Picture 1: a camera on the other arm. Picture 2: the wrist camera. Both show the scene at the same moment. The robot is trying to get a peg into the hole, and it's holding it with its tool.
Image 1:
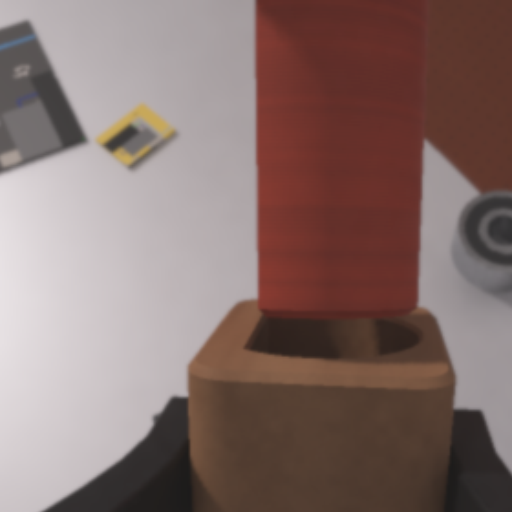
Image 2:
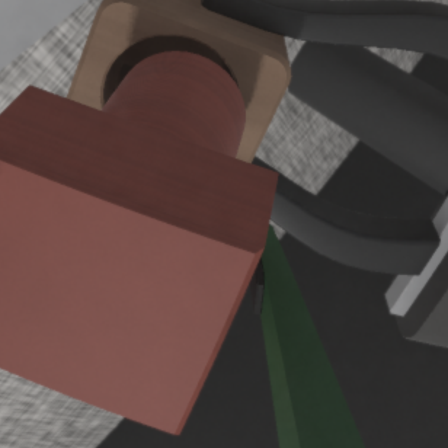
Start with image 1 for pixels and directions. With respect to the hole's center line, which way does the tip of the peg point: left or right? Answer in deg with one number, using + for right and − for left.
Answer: 1

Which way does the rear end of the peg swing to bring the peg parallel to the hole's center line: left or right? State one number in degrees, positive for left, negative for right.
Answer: -1

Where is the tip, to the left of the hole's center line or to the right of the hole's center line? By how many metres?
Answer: 0.0001 m left

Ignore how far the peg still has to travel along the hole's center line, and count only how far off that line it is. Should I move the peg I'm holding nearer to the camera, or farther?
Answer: I should move it farther.

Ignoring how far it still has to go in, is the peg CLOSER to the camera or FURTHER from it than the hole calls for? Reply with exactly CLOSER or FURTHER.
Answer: CLOSER

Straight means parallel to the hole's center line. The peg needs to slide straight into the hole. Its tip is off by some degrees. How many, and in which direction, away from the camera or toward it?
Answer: 9 degrees, toward the camera.

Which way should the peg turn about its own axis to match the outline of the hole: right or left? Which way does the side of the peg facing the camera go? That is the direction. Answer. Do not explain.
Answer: Left
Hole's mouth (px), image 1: (318, 329)
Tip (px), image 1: (318, 311)
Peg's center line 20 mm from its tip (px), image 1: (319, 183)
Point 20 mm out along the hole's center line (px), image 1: (321, 207)
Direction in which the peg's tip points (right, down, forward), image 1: [-0.02, 0.97, 0.23]
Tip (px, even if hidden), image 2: (181, 110)
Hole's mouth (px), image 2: (169, 99)
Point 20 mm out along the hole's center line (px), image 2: (163, 136)
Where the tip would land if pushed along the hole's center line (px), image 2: (182, 104)
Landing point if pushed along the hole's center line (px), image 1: (317, 334)
